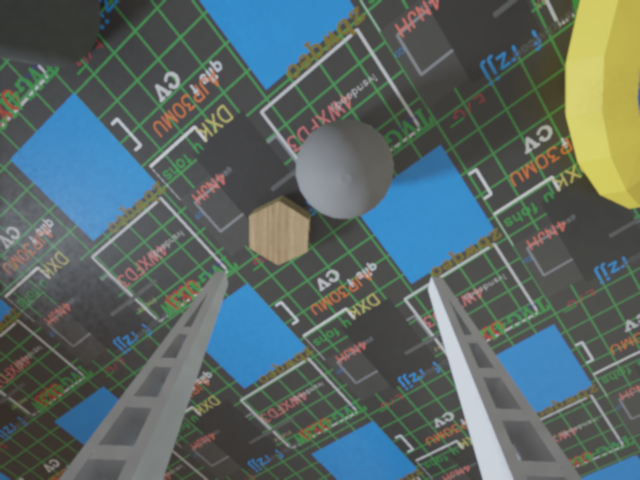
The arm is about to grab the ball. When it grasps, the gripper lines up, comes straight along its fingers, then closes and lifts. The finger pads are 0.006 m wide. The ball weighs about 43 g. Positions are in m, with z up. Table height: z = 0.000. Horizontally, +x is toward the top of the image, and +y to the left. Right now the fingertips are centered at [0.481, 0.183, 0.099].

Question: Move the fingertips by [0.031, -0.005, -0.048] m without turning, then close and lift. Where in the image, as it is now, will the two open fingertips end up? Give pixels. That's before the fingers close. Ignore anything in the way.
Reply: [260, 172] and [419, 175]

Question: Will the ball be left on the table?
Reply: Yes.

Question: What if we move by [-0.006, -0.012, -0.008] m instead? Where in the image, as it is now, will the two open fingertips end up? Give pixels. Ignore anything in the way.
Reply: [264, 281] and [453, 286]

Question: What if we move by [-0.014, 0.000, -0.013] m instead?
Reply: [238, 294] and [417, 299]

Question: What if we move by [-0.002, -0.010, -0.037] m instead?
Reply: [271, 248] and [430, 251]

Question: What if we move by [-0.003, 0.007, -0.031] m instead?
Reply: [231, 254] and [394, 258]

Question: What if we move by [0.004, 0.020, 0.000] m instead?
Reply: [170, 266] and [374, 271]

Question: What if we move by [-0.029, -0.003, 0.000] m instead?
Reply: [240, 344] and [428, 350]

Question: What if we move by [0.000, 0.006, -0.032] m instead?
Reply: [234, 246] and [397, 250]

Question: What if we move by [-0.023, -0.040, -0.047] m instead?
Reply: [333, 278] and [479, 282]
